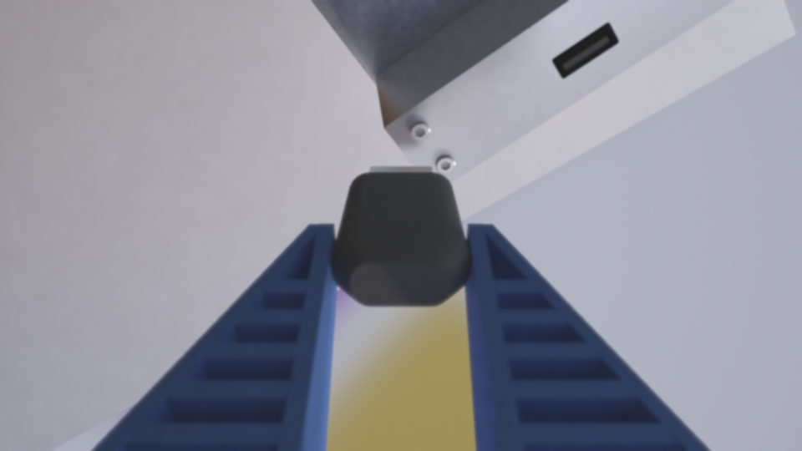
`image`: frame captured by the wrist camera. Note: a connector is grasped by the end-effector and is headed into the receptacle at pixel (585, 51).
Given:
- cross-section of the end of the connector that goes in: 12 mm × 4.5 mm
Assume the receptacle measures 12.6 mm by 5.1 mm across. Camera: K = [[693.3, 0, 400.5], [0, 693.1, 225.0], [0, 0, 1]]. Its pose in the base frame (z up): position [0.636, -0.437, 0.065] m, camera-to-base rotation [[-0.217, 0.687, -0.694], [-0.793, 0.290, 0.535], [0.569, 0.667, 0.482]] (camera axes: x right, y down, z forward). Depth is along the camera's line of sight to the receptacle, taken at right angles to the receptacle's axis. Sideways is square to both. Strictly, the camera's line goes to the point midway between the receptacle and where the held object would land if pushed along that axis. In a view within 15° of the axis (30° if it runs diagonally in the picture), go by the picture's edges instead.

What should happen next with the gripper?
Tilt the connector's rear end 14 degrees farther from the camera, pivoting on its tip. Twist it 35 degrees counterclockwise, as seen from its rear end. Shift the connector 41.9 mm right and 1.3 mm closer to the camera. Then slide it straight in.

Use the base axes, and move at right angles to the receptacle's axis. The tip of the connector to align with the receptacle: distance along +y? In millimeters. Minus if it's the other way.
-38.8

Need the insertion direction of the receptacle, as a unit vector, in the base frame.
[-0.93, 0.37, 0.00]

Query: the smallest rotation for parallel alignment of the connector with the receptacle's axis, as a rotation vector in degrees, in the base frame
[-5, -13, 3]

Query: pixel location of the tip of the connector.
[401, 177]

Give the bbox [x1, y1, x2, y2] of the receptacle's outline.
[550, 20, 620, 80]

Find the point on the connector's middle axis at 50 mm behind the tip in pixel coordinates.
[401, 282]

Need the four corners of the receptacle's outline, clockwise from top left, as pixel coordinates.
[550, 59], [609, 20], [620, 42], [562, 80]

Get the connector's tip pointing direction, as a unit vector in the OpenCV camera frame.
[0.00, -0.33, 0.94]

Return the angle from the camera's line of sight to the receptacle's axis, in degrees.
27 degrees

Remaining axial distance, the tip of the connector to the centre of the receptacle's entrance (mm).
8.1 mm

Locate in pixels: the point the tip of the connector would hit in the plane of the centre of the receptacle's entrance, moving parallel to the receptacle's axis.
[397, 158]
